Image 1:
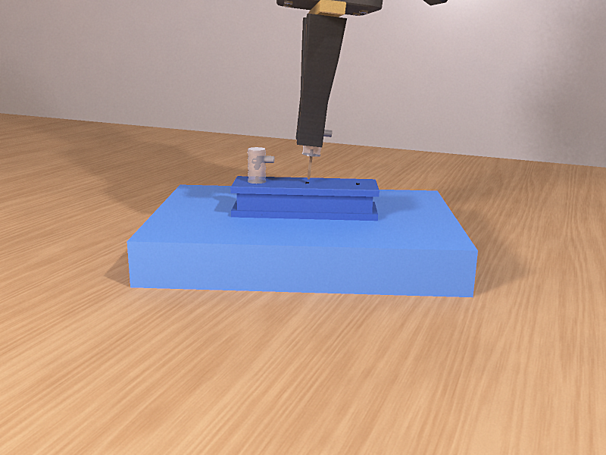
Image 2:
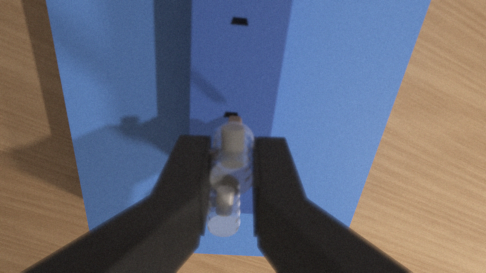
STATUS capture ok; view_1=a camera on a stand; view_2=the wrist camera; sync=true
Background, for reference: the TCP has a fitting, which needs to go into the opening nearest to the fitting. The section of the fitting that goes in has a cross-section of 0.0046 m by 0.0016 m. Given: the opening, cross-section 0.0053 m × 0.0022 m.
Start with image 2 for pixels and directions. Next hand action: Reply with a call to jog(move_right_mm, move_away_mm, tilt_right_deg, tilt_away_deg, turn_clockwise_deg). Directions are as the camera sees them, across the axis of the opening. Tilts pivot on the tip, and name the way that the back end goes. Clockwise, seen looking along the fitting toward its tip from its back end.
jog(-1.3, 0.6, 1, 6, 4)
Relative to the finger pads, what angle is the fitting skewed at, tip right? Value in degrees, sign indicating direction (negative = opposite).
0
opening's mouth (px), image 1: (307, 182)
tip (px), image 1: (308, 178)
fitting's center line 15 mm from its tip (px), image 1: (311, 155)
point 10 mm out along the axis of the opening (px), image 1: (307, 167)
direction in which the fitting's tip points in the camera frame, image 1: [-0.11, 0.95, 0.28]
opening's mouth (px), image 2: (231, 114)
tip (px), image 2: (235, 117)
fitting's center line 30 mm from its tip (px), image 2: (232, 165)
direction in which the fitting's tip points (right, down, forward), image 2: [0.00, -0.46, 0.89]
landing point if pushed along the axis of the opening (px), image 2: (235, 113)
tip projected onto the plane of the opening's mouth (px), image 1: (308, 183)
